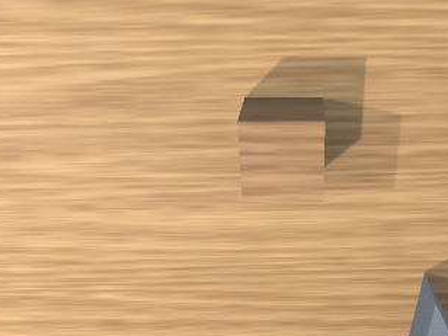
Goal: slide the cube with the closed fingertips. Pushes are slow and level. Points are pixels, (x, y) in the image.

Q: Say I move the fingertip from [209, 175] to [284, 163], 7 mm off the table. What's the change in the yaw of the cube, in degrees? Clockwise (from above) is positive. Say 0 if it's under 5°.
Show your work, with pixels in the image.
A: In the image, it goes mostly right.
The center of mass is at [283, 148]. Projected to the push's height, it's at [283, 139].
The push's line passes below the center of mass.
Pushing right, below the center of mass, turns it counterclockwise.
Answer: -50
